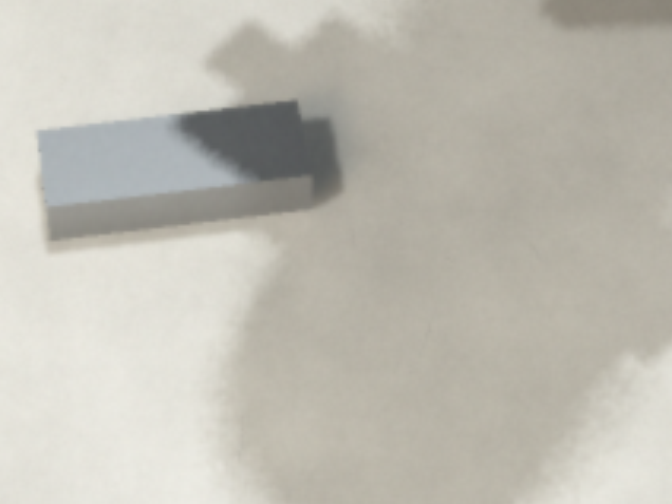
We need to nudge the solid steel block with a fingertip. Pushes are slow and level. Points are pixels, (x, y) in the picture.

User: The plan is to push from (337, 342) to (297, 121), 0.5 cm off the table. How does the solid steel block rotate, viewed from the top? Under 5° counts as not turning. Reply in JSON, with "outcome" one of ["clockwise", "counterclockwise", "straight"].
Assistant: {"outcome": "counterclockwise"}
